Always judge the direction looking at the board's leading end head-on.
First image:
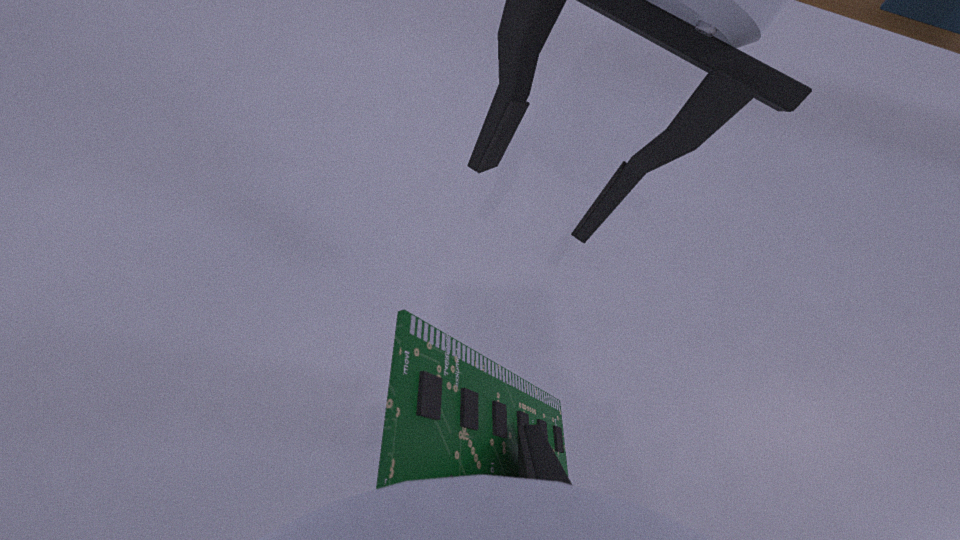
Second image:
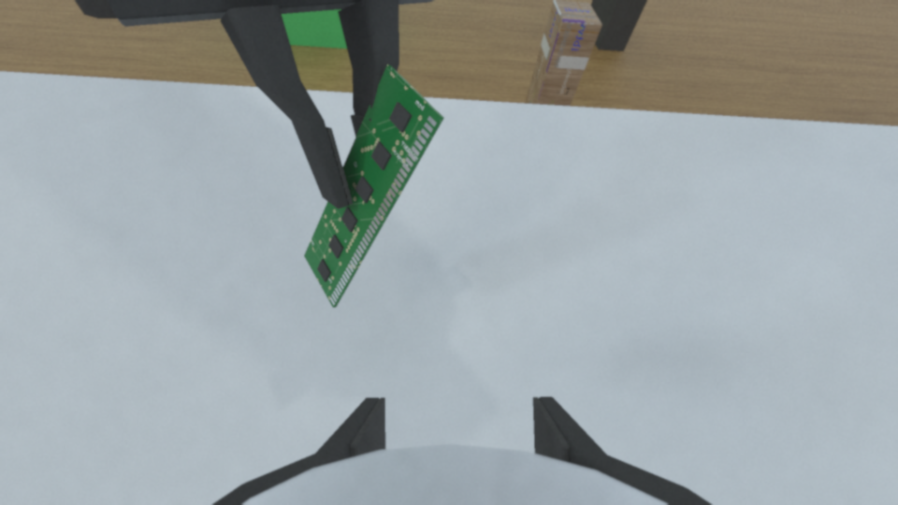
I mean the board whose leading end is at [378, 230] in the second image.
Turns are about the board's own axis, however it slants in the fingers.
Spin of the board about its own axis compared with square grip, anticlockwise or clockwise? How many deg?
27° clockwise
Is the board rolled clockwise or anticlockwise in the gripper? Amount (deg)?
27° clockwise
